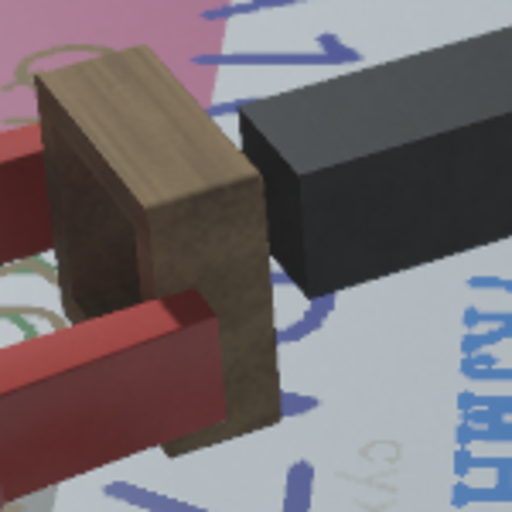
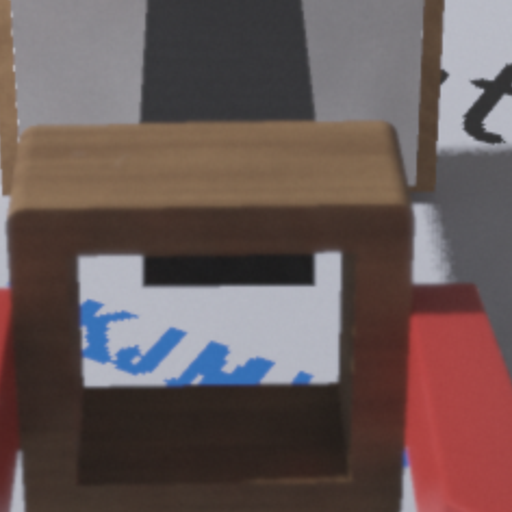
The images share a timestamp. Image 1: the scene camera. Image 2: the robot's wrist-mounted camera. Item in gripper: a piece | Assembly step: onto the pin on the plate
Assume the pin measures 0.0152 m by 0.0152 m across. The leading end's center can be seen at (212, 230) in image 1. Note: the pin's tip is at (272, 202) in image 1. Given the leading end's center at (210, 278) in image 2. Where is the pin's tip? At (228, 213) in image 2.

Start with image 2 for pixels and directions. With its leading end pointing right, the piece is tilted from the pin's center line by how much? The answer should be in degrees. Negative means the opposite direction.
-0.4

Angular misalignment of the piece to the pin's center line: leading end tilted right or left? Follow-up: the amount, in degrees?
Left, 0.4°

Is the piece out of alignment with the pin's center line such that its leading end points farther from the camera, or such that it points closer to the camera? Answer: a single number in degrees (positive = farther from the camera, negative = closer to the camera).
0.0

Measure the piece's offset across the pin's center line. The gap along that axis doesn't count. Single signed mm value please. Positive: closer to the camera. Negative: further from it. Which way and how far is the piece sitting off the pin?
-2.3

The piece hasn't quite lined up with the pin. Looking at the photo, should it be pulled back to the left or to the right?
It should be pulled back to the right.

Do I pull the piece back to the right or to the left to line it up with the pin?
right
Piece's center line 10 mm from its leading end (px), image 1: (123, 257)
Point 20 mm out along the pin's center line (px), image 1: (92, 256)
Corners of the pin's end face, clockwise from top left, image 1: (237, 105), (299, 175), (308, 300), (247, 227)
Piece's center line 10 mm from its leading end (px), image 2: (211, 353)
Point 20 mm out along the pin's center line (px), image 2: (232, 360)
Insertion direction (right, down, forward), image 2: [0.00, -0.41, 0.91]
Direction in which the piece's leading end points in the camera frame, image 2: [-0.01, -0.41, 0.91]
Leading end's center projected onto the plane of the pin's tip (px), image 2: (209, 236)
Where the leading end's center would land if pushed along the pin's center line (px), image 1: (267, 213)

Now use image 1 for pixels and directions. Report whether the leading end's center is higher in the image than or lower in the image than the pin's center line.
Lower

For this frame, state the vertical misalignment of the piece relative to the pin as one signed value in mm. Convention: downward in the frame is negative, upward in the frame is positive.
-1.0 mm
